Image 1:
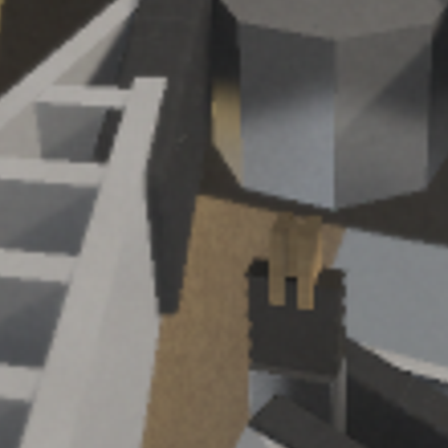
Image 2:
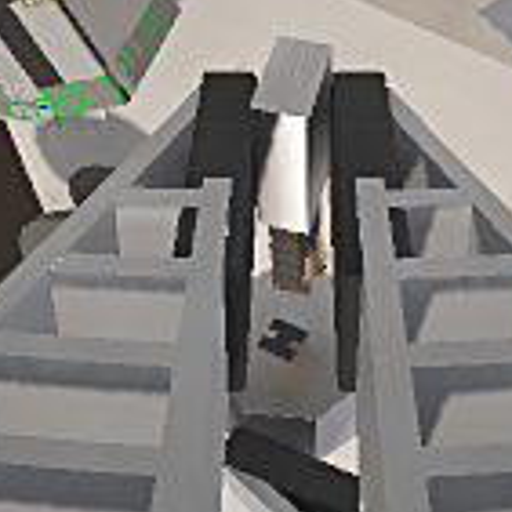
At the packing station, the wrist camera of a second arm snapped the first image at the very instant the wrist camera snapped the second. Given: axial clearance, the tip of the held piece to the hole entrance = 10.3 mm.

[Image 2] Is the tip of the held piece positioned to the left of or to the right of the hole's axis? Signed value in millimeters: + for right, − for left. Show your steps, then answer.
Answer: Tip at [297, 278], hole at [282, 339]
Gap along the axis ≈ 10.3 mm
Pushed straight in, it lands at [298, 316]
Its miss has a component of 16.2 px right
Scale that way ≈ 7.76 px/mm
Offset = 16.2 / 7.76 = 2.1 mm
Answer: +2.1

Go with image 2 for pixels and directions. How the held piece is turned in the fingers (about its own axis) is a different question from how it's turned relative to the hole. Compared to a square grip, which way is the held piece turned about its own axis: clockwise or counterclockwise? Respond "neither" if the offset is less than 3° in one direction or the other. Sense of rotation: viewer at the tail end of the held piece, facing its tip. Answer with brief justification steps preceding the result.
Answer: Across its tip, its midline runs from [280, 274] to [315, 282]
Square in the fingers, that would run from [279, 278] to [316, 278]
So it's rolled about 16° clockwise
Answer: Clockwise

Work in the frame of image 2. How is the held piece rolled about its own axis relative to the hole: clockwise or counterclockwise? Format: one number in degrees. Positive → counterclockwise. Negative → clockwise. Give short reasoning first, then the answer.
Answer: Across its tip, its midline runs from [280, 274] to [315, 282]
Matched to the hole, that would run from [281, 271] to [314, 285]
So it's rolled about 13° counterclockwise
Answer: +13

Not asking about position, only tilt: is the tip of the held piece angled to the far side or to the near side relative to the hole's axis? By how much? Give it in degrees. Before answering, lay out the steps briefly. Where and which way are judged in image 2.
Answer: Tip at [297, 278]
30 mm back along its center line: [294, 131]
If it were straight, that would be at [295, 131]
The difference has a component of 0.4 px to the near side
At about 7.62 px/mm, that's 0.4 / 7.62 = 0.1 mm
Its tail end leans asin(0.1 / 30) = 0° that way
Answer: 0°

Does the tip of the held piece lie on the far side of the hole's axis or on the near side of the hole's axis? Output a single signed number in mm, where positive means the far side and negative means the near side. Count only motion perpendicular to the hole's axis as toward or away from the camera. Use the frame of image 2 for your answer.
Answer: +3.4

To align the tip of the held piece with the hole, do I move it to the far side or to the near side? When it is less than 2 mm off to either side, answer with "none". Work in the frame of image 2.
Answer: Near side
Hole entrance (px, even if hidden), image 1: [336, 140]
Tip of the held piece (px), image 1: [295, 224]
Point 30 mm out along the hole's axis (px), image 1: [333, 367]
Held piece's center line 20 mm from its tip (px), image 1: [297, 368]
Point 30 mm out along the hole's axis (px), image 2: [277, 214]
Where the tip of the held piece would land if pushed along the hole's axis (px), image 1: [295, 139]
